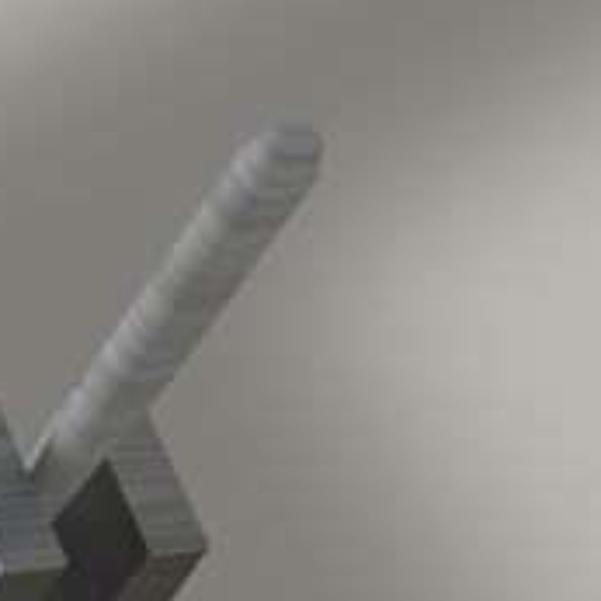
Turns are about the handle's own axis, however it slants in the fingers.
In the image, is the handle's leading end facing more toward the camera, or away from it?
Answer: Toward

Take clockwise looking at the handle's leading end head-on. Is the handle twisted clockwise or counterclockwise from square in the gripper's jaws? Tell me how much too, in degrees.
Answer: Counterclockwise, 11.7 degrees

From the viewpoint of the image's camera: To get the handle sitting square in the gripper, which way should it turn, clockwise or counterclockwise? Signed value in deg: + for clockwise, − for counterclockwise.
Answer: 11.7

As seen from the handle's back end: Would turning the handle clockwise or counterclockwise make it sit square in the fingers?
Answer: Counterclockwise

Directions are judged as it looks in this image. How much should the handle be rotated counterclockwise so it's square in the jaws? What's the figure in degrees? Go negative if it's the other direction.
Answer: -11.7
